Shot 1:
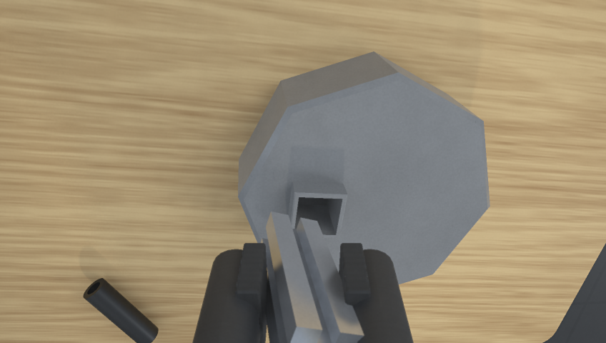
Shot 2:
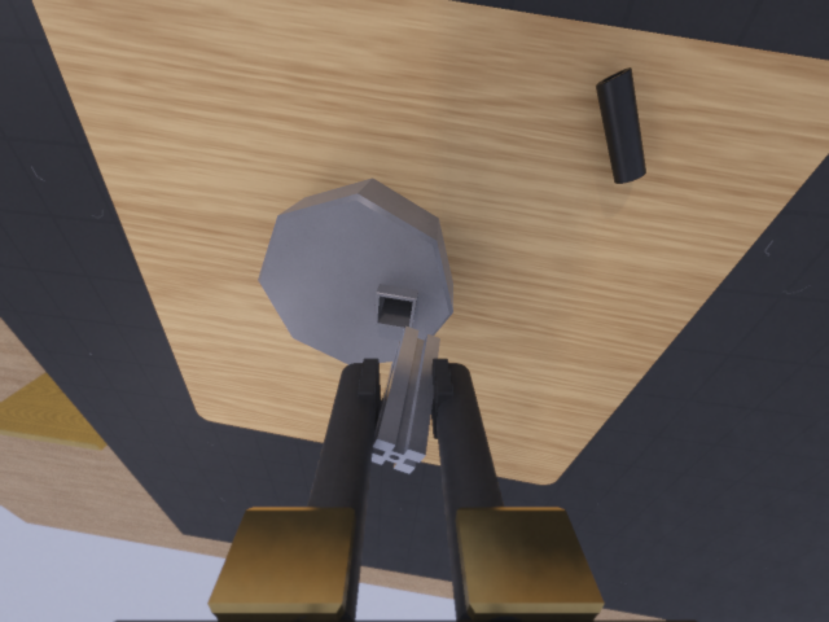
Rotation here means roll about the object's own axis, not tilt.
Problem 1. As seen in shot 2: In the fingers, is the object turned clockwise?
Yes

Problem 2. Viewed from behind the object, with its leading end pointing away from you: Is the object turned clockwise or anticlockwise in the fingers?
Clockwise

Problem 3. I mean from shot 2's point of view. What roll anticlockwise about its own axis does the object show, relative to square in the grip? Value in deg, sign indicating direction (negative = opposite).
-18.2
